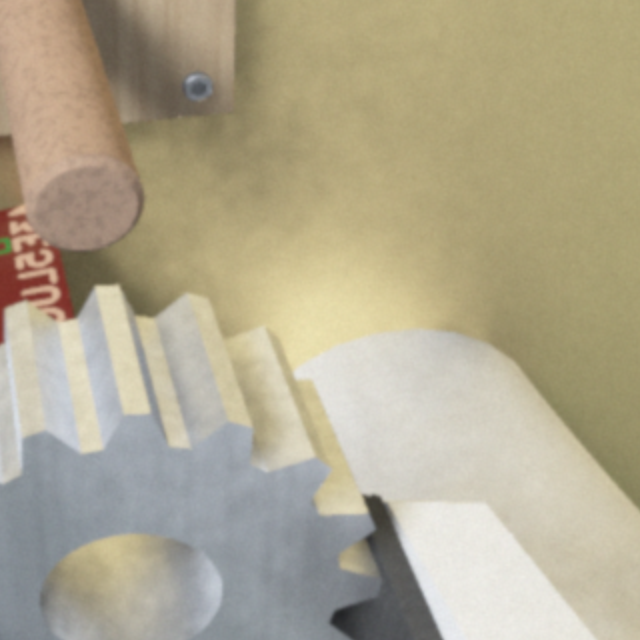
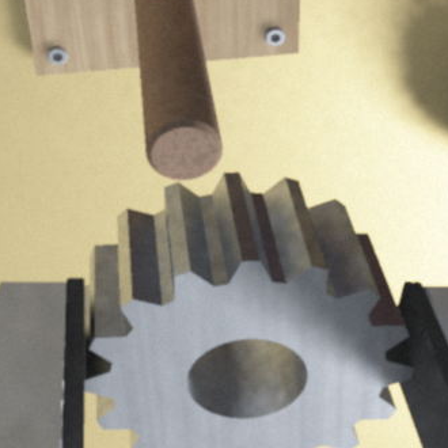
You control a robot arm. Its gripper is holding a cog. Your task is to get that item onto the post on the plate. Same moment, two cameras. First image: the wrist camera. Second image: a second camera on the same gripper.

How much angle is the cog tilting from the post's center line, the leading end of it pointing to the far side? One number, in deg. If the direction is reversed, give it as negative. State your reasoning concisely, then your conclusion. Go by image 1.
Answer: If it were straight, the cog would be seen about 47° from end-on
It's seen about 47° from end-on
Its back end leans 47 - 47 = 0°
So: 0
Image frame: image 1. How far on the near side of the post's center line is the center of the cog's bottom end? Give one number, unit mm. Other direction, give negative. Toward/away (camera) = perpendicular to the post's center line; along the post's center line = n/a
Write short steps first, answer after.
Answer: Image 1: leading end at [103, 459], post at [86, 209]
Image 2: leading end at [229, 284], post at [184, 154]
Let g be the gap along the axis, d the offset away from image 1's camera, and s the offset to the right in image 1
s ≈ -3.4 mm
In image 1 it looks 19.2 mm out along the axis: 0.59 g + 0.8 d + 0.02 s = 19.2
In image 2 it looks 15.6 mm out along the axis: 0.64 g - 0.77 d + 0.07 s = 15.6
Solving: g = 28.5 mm, d = 3.1 mm
So: -3.1
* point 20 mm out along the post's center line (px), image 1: [121, 349]
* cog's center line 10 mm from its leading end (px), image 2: [242, 357]
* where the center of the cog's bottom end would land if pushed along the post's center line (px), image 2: [203, 134]
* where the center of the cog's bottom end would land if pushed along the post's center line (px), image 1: [57, 240]
